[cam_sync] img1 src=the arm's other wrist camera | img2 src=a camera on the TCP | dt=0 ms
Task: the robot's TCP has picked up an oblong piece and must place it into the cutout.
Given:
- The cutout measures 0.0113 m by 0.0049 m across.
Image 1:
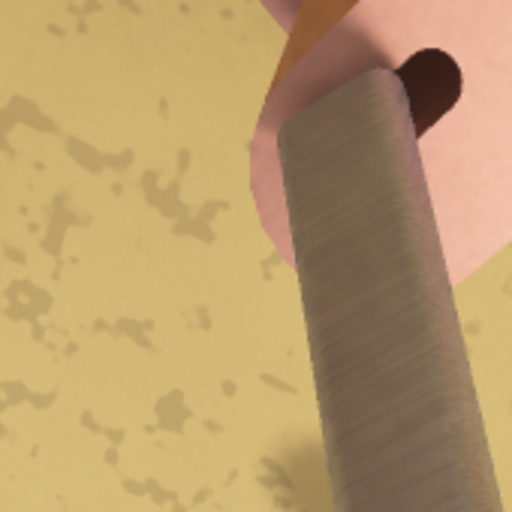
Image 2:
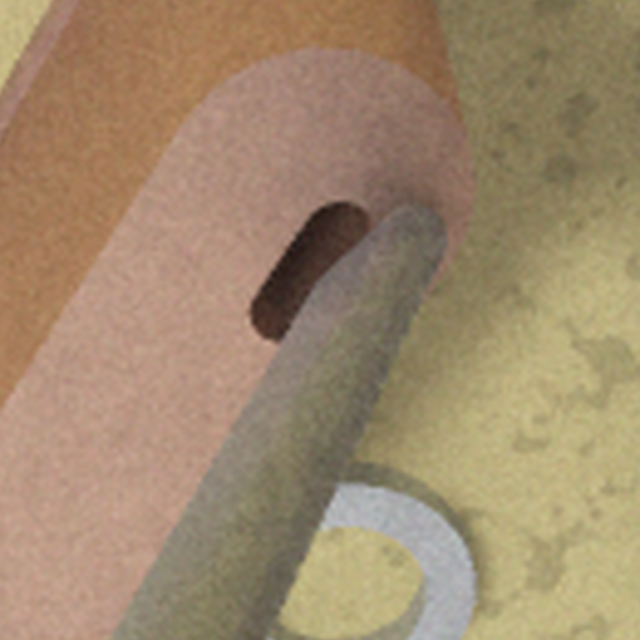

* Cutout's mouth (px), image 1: [400, 111]
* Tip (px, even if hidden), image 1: [340, 114]
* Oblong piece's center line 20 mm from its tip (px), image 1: [370, 270]
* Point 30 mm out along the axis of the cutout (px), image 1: [374, 250]
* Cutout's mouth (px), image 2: [311, 274]
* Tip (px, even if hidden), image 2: [379, 267]
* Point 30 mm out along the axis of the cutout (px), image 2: [340, 523]
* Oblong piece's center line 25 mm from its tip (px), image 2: [311, 398]
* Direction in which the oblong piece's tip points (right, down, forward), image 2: [0.27, -0.50, 0.82]
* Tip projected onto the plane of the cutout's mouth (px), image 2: [377, 256]
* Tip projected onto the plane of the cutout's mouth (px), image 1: [341, 108]
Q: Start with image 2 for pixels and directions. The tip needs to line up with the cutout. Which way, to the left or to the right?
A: Left
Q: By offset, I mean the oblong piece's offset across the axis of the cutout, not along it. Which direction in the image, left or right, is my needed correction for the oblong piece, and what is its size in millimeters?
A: Left, 4.5 mm
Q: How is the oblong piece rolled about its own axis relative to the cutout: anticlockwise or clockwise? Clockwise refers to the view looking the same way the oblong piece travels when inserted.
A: Clockwise
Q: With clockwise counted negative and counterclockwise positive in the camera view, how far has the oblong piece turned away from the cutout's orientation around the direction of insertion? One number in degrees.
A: -12°
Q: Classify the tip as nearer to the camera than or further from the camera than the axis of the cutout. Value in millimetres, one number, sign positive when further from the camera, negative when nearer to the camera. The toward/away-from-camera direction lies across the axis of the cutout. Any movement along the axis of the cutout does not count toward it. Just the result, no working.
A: -0.5
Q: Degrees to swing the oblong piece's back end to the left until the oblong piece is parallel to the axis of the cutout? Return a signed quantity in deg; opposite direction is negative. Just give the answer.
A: -12
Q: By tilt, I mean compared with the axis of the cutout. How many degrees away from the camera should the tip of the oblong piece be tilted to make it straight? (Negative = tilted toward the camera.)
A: -13°
